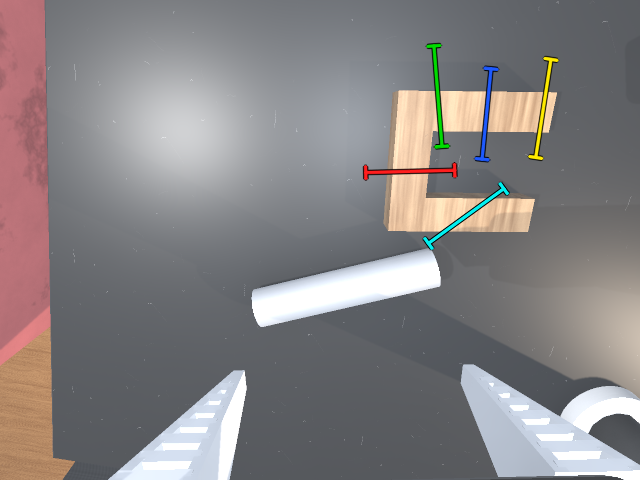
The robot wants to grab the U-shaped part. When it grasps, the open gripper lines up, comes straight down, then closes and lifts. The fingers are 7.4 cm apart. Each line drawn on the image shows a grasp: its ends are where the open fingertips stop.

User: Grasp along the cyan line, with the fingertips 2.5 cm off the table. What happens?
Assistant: The fingers miss it, and close on air.
